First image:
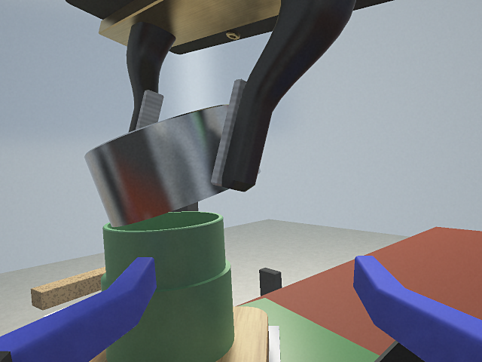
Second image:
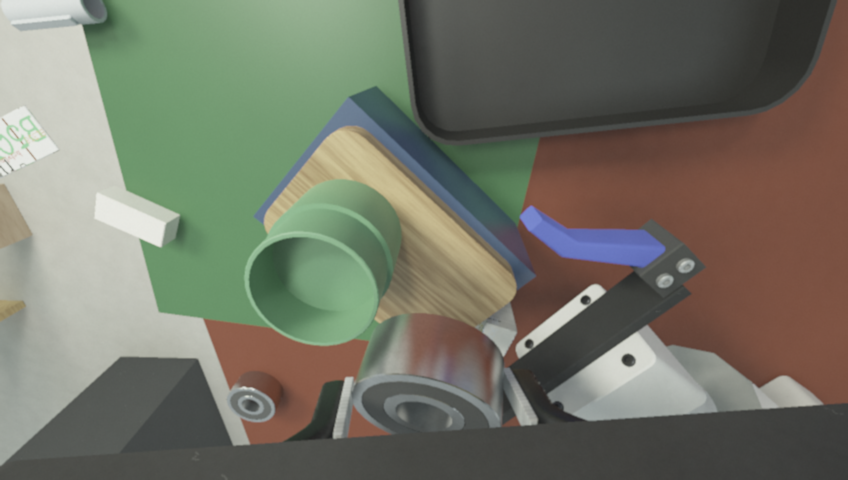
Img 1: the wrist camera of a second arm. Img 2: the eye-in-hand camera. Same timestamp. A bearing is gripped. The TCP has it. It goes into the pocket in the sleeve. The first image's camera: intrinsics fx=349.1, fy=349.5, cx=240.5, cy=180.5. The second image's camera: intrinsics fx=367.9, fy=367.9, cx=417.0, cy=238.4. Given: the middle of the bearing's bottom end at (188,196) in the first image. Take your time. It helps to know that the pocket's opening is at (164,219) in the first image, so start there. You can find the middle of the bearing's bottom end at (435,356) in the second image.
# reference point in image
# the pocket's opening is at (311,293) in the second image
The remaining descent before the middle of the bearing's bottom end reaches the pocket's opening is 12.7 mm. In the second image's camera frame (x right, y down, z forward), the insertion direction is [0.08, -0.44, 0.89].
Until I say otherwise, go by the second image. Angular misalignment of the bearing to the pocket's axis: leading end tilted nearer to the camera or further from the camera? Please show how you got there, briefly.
Leading end at (435,356)
10 mm back along its center line: (429,385)
If it were straight, that would be at (434,380)
The difference has a component of 6.9 px further from the camera
At about 2.46 px/mm, that's 6.9 / 2.46 = 2.8 mm
Its rear end leans asin(2.8 / 10) = 16° that way, so its leading end points nearer to the camera
=> nearer
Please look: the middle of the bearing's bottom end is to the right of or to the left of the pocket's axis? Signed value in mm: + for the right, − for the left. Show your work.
Leading end at (435,356), pocket at (311,293)
Gap along the axis ≈ 12.7 mm
Pushed straight in, it lands at (436,329)
Its miss has a component of 130.3 px to the right
Scale that way ≈ 2.87 px/mm
Offset = 130.3 / 2.87 = 45.4 mm
=> 45.4
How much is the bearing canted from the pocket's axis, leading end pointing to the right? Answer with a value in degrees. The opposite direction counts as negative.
4
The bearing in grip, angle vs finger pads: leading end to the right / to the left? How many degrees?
16° right
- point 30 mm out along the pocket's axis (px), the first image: (160,145)
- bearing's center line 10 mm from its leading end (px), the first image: (175,162)
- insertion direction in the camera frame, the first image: [0.05, 1.00, 0.05]
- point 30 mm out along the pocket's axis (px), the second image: (274,357)
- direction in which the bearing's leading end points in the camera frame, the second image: [0.21, -0.64, 0.73]
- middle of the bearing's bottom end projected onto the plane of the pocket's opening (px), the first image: (191,241)
